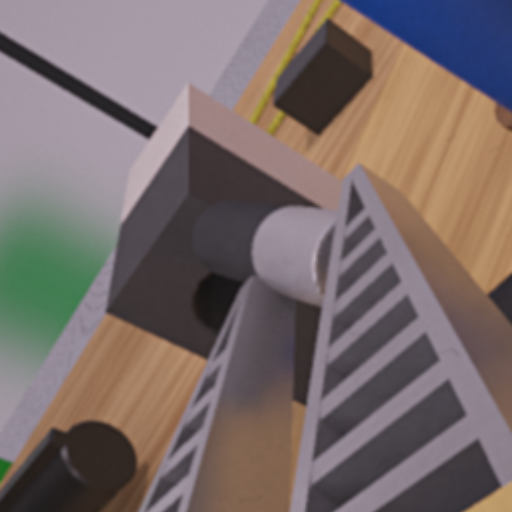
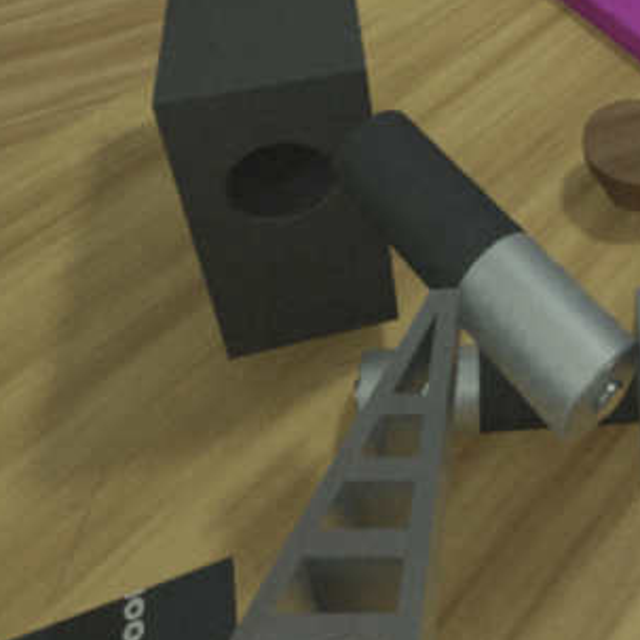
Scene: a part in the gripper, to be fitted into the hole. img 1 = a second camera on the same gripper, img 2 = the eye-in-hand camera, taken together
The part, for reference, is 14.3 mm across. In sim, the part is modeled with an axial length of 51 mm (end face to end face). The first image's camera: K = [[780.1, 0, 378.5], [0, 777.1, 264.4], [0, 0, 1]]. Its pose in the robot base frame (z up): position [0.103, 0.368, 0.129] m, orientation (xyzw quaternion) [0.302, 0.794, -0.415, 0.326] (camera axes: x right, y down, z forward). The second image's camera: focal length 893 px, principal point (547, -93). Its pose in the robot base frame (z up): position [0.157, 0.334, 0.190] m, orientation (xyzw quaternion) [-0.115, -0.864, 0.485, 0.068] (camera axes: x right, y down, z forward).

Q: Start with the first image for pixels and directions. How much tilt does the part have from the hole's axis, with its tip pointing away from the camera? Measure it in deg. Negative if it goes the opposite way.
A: 20
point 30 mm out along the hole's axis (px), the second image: (285, 350)
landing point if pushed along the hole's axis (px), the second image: (365, 113)
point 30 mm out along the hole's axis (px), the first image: (244, 389)
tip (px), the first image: (228, 238)

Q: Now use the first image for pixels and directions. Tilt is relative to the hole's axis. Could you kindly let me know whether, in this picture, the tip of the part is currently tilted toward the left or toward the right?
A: The tip is tilted toward the left.

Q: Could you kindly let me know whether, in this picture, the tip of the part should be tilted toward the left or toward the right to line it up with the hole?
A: The tip should be tilted toward the right.

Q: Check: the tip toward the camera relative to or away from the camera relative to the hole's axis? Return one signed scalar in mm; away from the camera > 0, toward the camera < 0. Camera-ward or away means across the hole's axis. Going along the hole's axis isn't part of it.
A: -19.0

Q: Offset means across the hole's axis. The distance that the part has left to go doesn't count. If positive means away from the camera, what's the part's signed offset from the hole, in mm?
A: -19.0 mm
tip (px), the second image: (370, 147)
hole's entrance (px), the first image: (235, 302)
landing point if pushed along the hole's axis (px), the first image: (226, 221)
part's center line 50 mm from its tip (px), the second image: (605, 394)
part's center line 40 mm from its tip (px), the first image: (326, 257)
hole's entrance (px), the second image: (281, 183)
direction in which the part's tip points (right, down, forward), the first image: [-0.52, -0.10, 0.85]
